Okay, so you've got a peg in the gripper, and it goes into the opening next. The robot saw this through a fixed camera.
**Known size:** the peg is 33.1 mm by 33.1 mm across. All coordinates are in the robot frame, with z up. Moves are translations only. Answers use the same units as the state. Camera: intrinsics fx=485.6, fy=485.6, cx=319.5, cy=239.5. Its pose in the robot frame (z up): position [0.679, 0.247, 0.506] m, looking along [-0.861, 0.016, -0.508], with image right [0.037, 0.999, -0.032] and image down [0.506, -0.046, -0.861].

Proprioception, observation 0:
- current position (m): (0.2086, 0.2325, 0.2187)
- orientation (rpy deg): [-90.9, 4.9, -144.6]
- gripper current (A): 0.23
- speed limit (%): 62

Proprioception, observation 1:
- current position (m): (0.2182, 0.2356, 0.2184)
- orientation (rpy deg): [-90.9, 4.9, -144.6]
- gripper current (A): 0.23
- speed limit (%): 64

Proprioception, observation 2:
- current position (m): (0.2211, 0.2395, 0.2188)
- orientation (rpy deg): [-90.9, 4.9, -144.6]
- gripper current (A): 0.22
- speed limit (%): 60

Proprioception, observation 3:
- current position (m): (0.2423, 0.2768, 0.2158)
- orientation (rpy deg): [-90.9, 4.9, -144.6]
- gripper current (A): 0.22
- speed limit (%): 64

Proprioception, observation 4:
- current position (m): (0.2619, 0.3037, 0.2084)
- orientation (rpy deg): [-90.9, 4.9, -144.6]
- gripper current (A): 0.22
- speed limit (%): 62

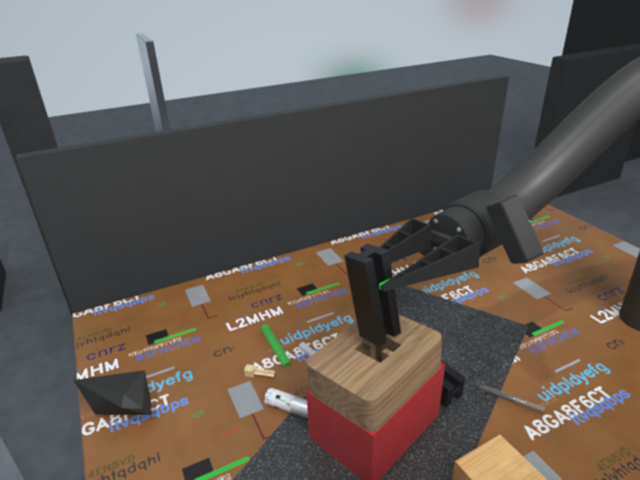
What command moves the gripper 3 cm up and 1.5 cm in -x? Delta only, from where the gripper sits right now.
(-0.0150, 0.0000, 0.0300)
